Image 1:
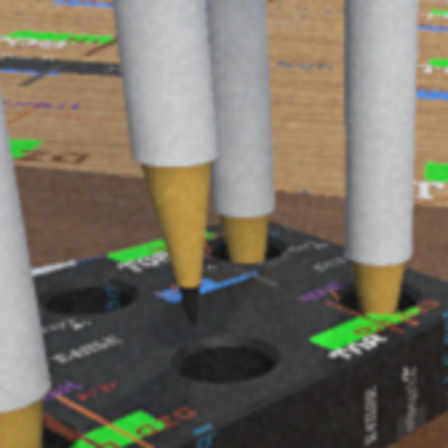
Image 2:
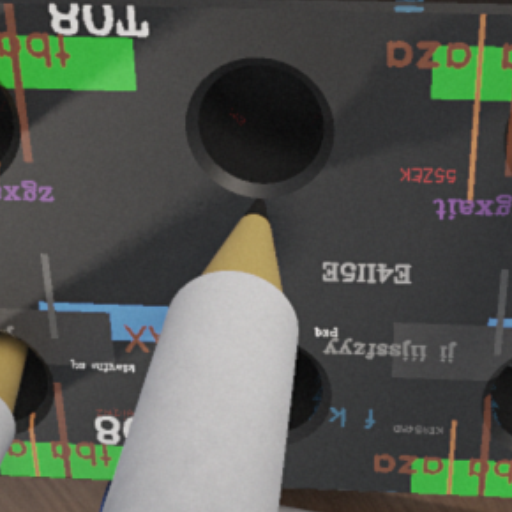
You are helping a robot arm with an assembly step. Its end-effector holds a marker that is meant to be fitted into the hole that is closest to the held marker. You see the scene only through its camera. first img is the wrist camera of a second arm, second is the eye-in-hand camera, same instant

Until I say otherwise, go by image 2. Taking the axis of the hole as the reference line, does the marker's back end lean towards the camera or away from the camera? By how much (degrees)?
1 degree towards
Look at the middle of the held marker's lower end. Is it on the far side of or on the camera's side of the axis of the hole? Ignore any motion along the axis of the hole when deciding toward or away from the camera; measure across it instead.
far side
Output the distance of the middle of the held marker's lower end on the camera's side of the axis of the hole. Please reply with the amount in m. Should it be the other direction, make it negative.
-0.008
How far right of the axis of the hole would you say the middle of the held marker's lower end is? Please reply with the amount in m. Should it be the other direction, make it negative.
0.003
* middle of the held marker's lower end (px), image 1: (193, 322)
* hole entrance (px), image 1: (226, 358)
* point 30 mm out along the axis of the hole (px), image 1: (215, 207)
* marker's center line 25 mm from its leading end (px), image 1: (179, 197)
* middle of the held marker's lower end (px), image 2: (259, 203)
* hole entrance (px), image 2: (259, 129)
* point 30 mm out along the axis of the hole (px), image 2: (229, 227)
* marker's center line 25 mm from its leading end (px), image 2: (239, 294)
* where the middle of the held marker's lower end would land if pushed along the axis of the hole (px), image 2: (263, 187)
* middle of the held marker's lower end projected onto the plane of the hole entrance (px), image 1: (195, 345)
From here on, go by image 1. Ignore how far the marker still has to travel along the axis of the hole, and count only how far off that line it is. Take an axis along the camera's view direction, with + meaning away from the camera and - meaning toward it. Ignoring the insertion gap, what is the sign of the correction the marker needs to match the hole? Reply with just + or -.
-
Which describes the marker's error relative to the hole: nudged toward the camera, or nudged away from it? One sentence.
It's nudged away from the camera.
